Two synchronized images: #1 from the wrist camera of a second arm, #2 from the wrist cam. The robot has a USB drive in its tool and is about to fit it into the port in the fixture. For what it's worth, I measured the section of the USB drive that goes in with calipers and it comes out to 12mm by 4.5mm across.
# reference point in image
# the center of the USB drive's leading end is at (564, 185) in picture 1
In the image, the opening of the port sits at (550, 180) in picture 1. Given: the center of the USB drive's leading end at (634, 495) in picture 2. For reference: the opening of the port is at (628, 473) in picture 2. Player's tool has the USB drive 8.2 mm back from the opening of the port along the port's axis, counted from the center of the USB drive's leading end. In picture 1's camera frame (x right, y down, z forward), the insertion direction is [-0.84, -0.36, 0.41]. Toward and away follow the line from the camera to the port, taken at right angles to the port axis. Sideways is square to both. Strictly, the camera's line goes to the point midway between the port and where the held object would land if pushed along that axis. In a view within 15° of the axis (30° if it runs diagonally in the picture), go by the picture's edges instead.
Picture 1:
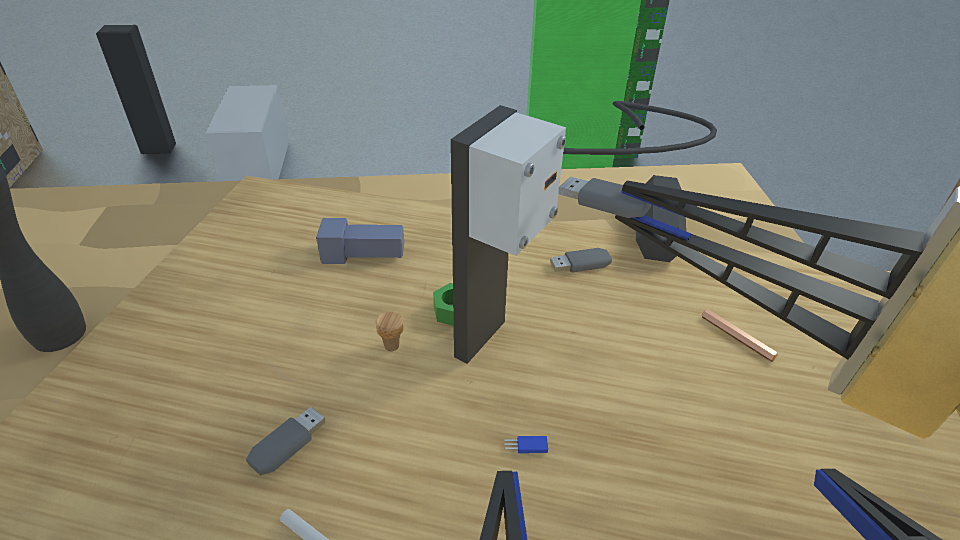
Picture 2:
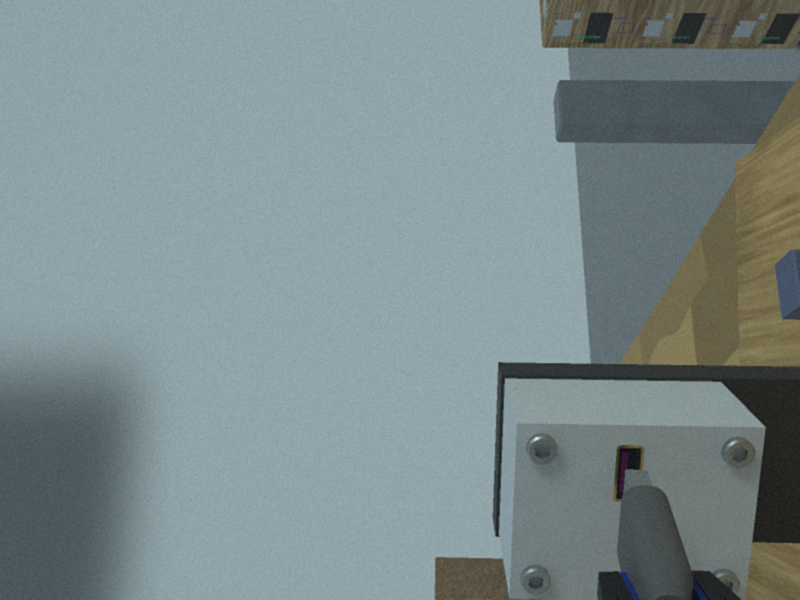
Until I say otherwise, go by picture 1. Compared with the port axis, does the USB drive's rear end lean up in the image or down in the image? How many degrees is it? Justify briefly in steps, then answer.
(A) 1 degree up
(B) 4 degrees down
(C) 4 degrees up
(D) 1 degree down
Tip at (564, 185)
30 mm back along its center line: (620, 199)
If it were straight, that would be at (620, 204)
The difference has a component of 4.4 px up in the image
At about 2.13 px/mm, that's 4.4 / 2.13 = 2.1 mm
Its rear end leans asin(2.1 / 30) = 4° that way, so its tip points down in the image
=> C

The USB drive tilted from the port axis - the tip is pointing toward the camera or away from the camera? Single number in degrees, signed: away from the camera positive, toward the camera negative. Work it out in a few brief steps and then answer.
Tip at (564, 185)
30 mm back along its center line: (620, 199)
If it were straight, that would be at (620, 204)
The difference has a component of 1.4 px toward the camera
At about 0.55 px/mm, that's 1.4 / 0.55 = 2.5 mm
Its rear end leans asin(2.5 / 30) = 5° that way, so its tip points away from the camera
=> 5

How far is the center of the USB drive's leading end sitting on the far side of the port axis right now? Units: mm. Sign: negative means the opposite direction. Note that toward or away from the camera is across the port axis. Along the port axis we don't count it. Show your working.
Picture 1: tip at (564, 185), port at (550, 180)
Picture 2: tip at (634, 495), port at (628, 473)
Let g be the gap along the axis, d the offset away from picture 1's camera, and s the offset downward in picture 1
s ≈ 0.0 mm
In picture 1 it looks 7.2 mm out along the axis: 0.93 g + 0.36 d = 7.2
In picture 2 it looks -1.0 mm across the axis (right is positive): 0.89 d + 0.45 s = -1.0
Solving: g = 8.2 mm, d = -1.1 mm
=> -1.1
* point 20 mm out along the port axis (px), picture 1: (586, 192)
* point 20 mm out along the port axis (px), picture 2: (652, 519)
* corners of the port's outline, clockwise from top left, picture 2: (619, 447), (641, 448), (637, 499), (615, 499)
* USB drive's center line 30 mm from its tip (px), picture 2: (655, 579)
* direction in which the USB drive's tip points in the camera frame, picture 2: [0.13, -0.27, 0.95]
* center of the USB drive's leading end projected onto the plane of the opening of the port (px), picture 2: (625, 477)
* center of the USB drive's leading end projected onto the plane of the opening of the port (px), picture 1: (549, 180)
